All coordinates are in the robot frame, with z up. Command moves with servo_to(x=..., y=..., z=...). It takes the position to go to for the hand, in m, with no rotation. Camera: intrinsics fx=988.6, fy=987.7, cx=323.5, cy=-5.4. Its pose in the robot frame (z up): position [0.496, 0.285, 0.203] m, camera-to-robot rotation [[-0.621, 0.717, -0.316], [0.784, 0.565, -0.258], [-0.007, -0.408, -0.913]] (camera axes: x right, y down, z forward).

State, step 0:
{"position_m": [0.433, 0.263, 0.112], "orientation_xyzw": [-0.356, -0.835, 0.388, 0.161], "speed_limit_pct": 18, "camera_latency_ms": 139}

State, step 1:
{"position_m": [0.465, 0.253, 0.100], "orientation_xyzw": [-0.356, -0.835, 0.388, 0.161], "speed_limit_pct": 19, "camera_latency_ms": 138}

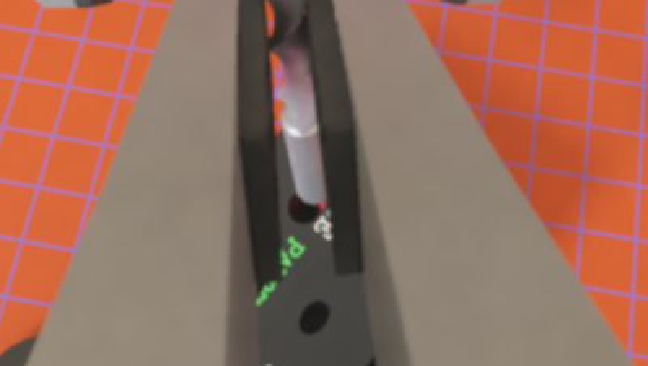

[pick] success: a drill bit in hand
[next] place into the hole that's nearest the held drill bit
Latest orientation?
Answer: [-0.356, -0.835, 0.388, 0.161]
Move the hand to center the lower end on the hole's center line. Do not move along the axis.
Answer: servo_to(x=0.465, y=0.250, z=0.100)
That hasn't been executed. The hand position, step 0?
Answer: [0.433, 0.263, 0.112]
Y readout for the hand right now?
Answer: 0.253 m
